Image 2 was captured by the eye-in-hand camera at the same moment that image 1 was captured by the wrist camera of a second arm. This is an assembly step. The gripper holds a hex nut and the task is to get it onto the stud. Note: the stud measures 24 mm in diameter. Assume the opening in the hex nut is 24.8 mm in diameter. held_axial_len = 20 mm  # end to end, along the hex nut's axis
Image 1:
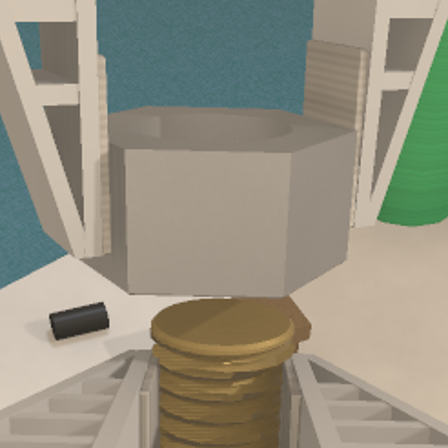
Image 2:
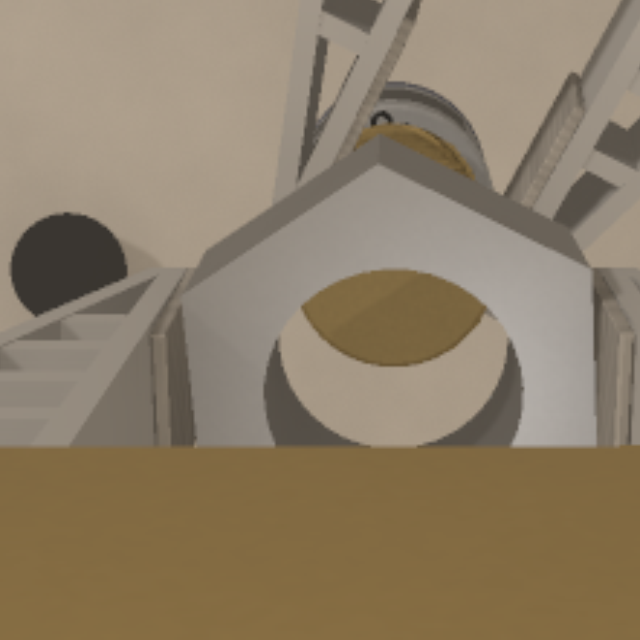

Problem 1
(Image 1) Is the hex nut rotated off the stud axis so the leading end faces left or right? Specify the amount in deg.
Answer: 0 deg

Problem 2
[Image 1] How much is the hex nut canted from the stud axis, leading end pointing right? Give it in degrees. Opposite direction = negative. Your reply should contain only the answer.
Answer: 0

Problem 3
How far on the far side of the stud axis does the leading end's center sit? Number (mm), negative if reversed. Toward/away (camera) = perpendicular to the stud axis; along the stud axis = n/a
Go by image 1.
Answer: 5.1

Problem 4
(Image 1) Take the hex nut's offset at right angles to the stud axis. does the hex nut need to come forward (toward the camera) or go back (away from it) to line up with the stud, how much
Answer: forward, 5.1 mm
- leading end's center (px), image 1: (208, 258)
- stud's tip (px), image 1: (222, 320)
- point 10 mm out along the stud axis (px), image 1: (224, 259)
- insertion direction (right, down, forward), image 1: [-0.02, 0.89, 0.46]
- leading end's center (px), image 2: (393, 339)
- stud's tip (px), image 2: (393, 270)
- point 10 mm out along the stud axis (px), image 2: (393, 291)
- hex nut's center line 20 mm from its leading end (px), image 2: (393, 395)
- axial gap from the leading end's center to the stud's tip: 8.6 mm
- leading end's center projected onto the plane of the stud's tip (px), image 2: (393, 319)
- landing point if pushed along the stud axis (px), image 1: (207, 309)
